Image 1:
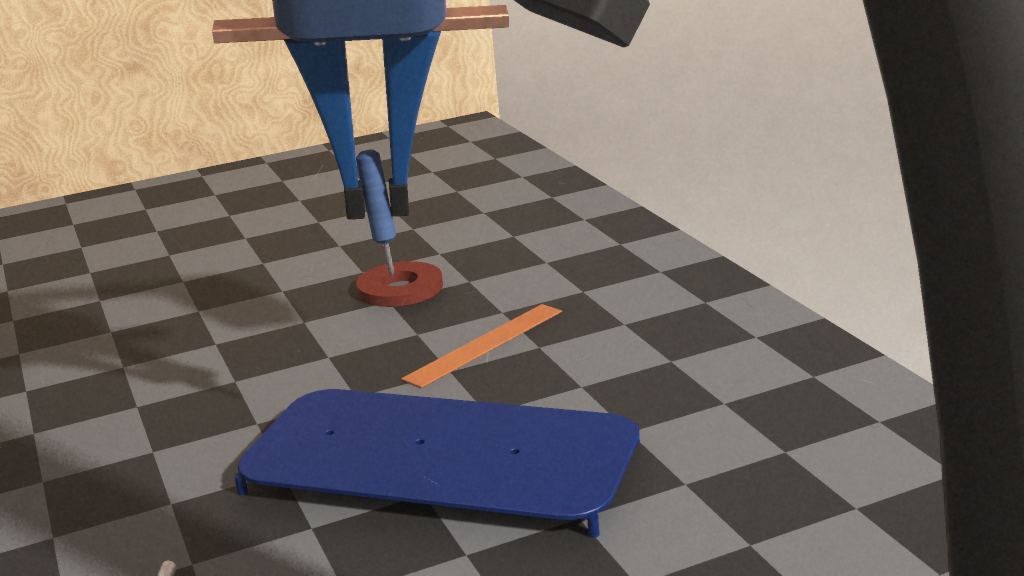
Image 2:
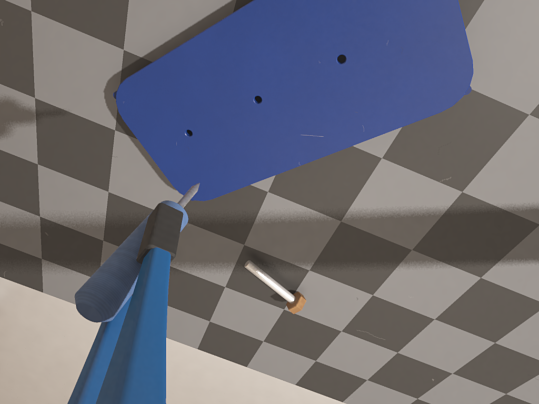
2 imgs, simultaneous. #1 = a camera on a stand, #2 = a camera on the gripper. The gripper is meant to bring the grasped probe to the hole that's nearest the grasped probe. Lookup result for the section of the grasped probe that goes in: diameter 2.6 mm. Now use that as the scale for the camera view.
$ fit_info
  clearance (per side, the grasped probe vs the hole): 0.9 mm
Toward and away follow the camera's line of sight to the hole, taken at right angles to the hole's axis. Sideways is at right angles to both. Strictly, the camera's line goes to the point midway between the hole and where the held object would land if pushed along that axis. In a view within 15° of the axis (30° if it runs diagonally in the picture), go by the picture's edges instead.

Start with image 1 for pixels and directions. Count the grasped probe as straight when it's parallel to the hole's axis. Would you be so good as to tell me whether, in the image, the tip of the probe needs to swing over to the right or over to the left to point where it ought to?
It needs to swing 4° over to the left.
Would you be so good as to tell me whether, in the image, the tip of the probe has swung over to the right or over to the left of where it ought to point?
It has swung 4° over to the right.
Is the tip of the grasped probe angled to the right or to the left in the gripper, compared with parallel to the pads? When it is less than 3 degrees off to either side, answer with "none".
Right
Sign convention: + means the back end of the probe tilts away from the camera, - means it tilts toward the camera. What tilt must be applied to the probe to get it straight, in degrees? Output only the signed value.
-6
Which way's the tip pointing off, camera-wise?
Toward the camera.
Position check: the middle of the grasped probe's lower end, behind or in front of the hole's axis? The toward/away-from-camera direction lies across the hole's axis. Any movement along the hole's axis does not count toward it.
Behind
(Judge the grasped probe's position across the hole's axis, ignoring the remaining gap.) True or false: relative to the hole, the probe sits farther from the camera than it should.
True
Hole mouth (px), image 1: (419, 441)
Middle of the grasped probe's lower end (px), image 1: (392, 277)
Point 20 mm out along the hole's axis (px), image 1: (415, 406)
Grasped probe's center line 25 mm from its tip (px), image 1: (382, 226)
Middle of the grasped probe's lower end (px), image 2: (199, 183)
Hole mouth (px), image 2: (257, 99)
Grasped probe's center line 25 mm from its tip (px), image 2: (164, 224)
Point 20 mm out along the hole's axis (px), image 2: (250, 113)
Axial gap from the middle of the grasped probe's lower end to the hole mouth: 87 mm
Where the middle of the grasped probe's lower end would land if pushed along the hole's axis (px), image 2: (249, 99)
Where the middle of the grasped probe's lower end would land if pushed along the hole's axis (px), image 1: (413, 438)
